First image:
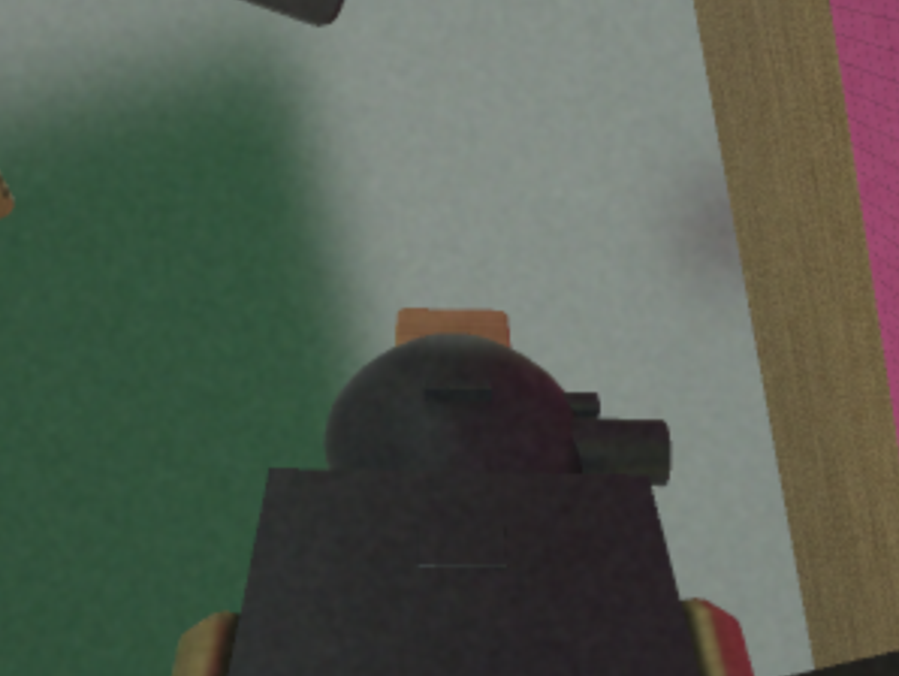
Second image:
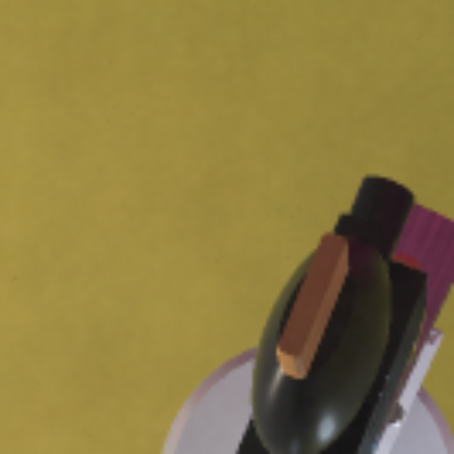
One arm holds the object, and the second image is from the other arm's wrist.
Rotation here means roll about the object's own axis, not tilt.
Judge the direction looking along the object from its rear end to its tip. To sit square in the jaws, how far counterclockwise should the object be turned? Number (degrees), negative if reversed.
3
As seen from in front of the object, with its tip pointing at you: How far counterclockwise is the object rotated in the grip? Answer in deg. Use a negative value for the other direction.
3
